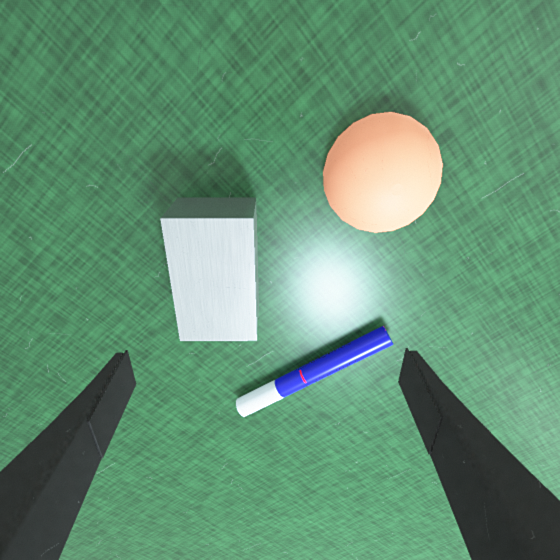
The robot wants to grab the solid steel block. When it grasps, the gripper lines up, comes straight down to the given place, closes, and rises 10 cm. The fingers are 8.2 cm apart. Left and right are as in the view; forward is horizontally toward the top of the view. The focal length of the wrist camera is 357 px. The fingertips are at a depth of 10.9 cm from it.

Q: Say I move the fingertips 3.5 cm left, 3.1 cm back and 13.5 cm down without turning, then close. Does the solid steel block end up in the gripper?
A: Yes
